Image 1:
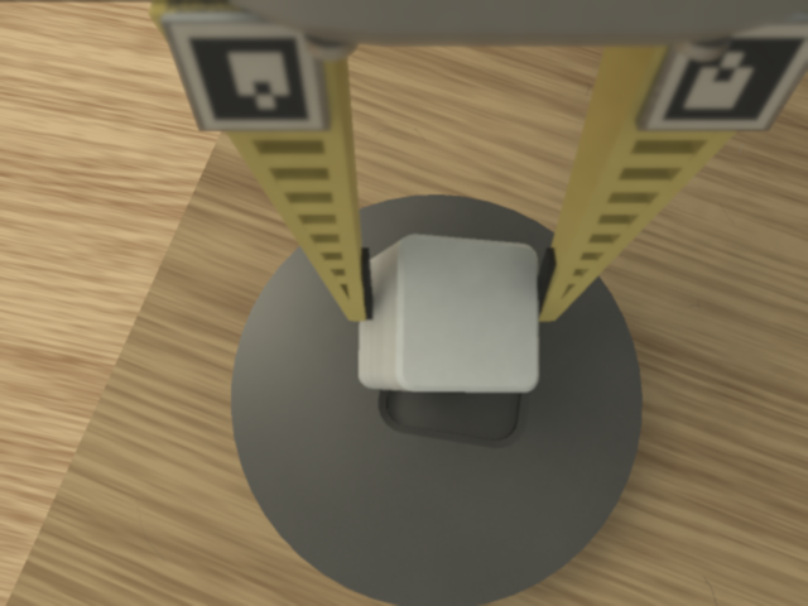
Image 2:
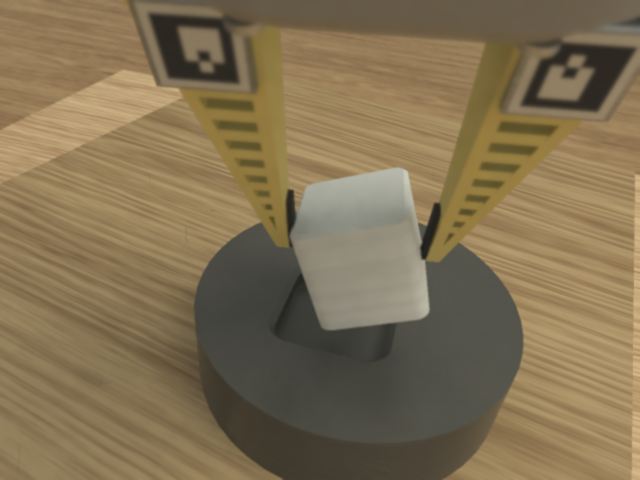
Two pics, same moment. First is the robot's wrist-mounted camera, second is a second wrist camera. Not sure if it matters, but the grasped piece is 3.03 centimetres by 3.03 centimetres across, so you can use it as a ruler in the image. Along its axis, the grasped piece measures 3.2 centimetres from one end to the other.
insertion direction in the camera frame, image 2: [-0.08, 0.80, 0.60]
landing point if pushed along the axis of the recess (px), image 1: (420, 334)
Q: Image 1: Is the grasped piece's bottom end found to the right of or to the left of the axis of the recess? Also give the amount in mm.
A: left, 10.1 mm
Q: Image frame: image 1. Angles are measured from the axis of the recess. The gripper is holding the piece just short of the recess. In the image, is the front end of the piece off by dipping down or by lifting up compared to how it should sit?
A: up
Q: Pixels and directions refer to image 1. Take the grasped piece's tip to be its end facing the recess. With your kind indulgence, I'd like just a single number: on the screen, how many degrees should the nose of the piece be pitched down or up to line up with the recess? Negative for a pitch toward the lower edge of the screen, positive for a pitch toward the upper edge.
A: -4°
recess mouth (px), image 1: (458, 366)
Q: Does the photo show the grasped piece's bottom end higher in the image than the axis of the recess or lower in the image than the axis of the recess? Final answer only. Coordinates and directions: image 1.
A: higher
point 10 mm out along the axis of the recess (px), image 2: (341, 284)
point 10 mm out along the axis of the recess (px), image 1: (460, 362)
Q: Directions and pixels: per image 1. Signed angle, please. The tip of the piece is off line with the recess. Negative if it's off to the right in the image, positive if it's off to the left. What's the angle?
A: 20°
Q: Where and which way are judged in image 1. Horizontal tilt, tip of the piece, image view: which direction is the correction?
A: Right
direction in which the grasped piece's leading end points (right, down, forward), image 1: [-0.31, 0.11, 0.95]
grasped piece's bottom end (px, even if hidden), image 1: (419, 325)
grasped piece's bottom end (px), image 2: (375, 292)
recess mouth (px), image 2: (338, 307)
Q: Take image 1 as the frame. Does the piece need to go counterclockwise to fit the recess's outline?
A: No
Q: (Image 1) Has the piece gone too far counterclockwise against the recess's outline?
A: Yes
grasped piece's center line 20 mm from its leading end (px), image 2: (360, 235)
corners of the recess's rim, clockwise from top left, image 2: (302, 263), (398, 285), (381, 360), (269, 331)
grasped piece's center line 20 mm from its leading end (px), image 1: (450, 318)
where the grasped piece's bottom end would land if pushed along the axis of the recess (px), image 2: (368, 330)
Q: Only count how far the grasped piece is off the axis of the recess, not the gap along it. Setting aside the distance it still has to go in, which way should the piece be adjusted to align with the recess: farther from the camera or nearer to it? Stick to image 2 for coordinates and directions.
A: Farther
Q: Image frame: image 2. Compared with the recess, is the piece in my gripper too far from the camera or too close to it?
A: It's too close to the camera.
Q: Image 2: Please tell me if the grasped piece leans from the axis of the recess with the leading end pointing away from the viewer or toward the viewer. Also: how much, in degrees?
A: toward, 3°
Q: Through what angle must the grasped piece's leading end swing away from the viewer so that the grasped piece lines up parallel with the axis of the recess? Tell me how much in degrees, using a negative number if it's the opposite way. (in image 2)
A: 3
